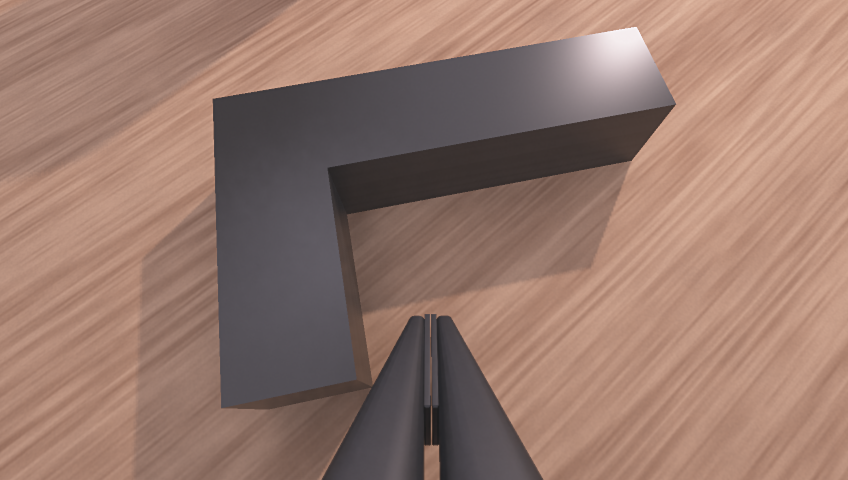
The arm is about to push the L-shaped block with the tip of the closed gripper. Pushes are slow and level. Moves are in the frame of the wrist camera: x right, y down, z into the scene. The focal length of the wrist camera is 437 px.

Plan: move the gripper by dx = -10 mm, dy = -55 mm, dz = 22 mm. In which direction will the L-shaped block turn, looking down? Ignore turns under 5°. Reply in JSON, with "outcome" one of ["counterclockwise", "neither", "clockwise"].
{"outcome": "neither"}
